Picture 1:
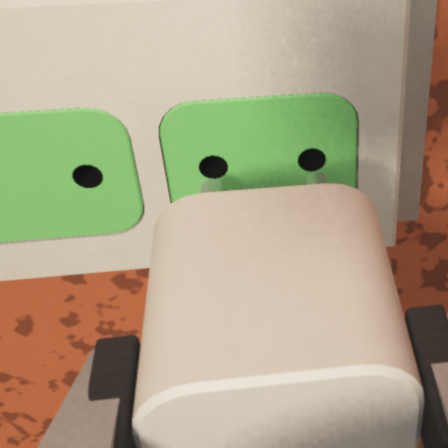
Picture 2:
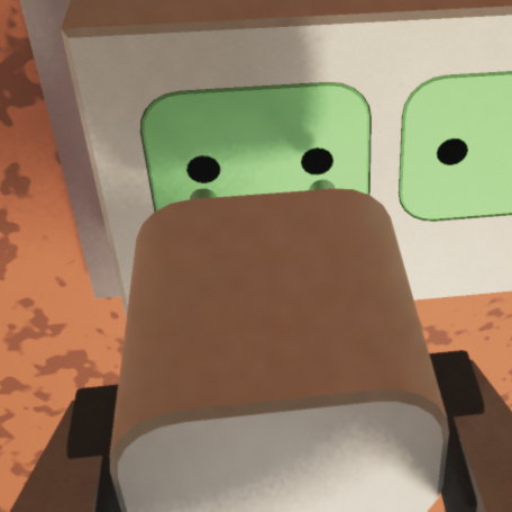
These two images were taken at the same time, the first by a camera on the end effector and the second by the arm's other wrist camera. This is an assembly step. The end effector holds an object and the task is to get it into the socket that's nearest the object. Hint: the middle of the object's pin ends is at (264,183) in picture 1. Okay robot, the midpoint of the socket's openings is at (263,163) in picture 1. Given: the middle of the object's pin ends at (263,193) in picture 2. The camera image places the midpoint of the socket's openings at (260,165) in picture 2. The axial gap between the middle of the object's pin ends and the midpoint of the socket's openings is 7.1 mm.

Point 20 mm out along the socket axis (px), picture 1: (268,231)
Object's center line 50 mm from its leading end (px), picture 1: (281,414)
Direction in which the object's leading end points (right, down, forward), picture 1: [-0.14, -0.60, 0.79]
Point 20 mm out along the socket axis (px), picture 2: (266,240)
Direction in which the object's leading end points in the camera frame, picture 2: [-0.14, -0.59, 0.79]
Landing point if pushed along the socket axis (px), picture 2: (261,168)
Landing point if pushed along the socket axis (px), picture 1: (262,161)
